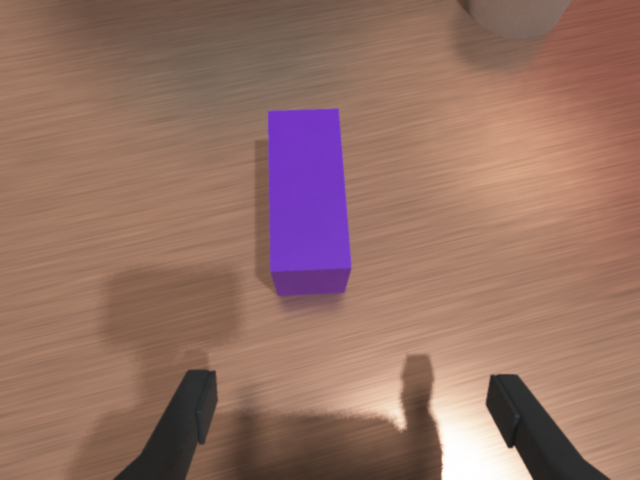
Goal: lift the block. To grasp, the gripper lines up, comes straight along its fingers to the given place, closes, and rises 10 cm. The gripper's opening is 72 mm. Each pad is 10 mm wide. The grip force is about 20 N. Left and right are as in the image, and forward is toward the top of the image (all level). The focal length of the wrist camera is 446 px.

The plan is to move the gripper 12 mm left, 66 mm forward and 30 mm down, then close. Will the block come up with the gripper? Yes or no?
Yes
